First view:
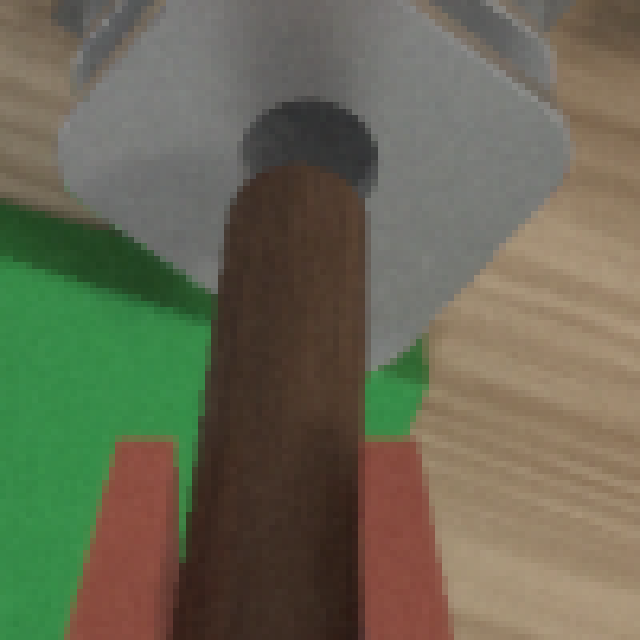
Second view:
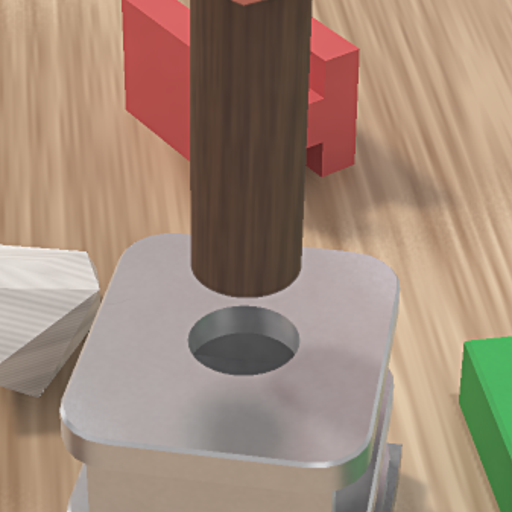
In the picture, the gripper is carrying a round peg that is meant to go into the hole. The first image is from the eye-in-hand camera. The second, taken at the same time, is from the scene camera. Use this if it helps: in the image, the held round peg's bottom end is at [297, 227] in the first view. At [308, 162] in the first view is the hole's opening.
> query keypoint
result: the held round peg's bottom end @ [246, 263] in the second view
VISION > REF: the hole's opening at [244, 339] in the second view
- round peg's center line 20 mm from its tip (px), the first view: [287, 366]
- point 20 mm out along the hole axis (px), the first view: [306, 287]
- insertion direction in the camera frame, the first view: [0.00, -0.34, 0.94]
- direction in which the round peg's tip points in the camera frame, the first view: [0.03, -0.34, 0.94]
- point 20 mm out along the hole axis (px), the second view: [244, 191]
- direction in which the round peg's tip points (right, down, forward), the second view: [-0.06, 0.81, 0.59]
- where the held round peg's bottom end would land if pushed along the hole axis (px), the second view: [245, 344]
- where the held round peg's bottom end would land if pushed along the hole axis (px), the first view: [298, 160]

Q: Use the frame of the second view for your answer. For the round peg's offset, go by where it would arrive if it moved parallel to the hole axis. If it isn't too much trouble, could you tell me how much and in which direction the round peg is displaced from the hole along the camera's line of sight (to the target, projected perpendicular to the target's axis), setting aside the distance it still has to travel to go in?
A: 1 mm toward the camera

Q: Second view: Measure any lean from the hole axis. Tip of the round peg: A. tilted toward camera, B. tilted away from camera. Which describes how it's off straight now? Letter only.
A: B
